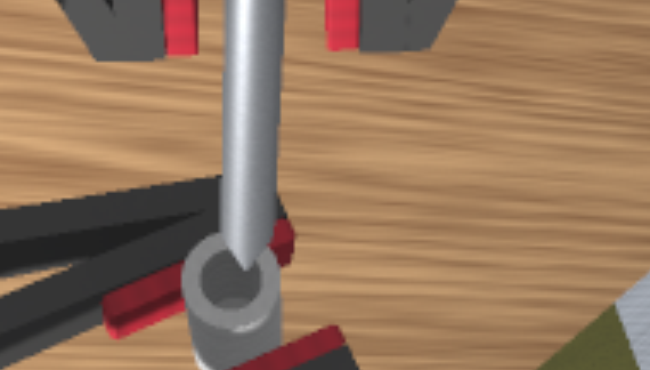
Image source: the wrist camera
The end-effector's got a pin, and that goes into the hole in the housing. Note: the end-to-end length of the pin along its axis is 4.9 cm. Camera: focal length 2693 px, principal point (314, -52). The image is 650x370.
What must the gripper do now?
Swing the pin's rear end 14° down in the image, pivoting on its tip. Shift the pin 1 mm left. Then guide it straight in.

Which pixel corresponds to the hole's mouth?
(231, 279)

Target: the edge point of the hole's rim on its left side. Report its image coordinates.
(199, 279)

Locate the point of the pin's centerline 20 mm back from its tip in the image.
(250, 135)

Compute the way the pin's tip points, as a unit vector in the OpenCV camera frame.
[-0.04, 0.56, 0.83]

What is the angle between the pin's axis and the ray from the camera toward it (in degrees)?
27

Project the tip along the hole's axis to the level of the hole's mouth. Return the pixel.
(247, 280)

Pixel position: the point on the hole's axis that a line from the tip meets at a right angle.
(229, 265)
